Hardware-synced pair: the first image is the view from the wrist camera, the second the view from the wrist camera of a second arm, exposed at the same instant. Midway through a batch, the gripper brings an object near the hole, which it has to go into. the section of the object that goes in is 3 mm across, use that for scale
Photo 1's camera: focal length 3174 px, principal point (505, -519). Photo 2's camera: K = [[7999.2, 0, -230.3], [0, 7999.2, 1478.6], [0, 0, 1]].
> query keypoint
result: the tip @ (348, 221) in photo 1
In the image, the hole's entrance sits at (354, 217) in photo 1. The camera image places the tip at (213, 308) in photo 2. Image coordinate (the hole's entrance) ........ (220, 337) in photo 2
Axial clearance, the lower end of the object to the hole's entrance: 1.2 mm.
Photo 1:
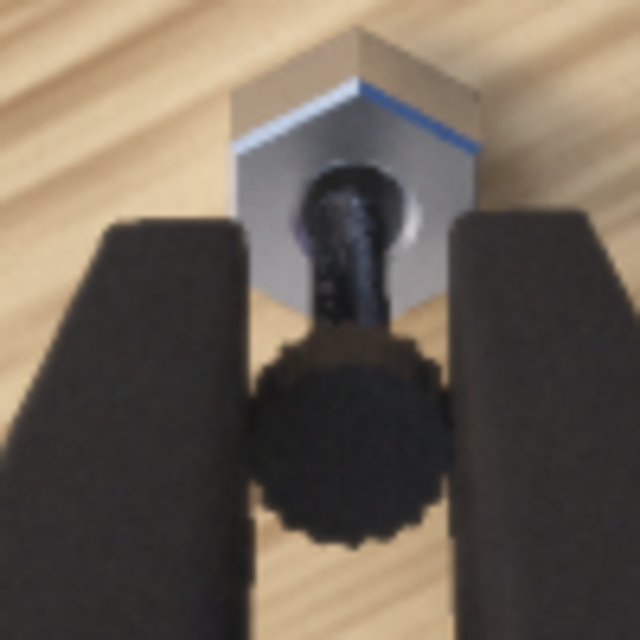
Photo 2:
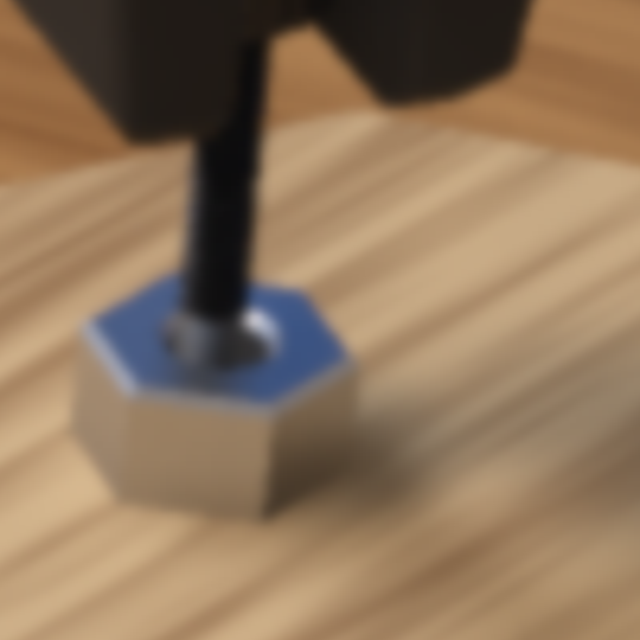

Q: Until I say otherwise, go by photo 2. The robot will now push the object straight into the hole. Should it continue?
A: Yes. It's lined up and straight, so guide it straight in.
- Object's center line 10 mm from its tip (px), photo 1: (349, 352)
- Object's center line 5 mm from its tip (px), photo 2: (222, 199)
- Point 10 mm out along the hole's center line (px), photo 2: (240, 119)
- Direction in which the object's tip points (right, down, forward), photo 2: [-0.04, 0.78, 0.63]
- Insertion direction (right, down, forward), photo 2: [-0.04, 0.78, 0.63]
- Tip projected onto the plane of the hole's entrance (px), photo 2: (210, 333)
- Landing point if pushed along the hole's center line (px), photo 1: (348, 208)
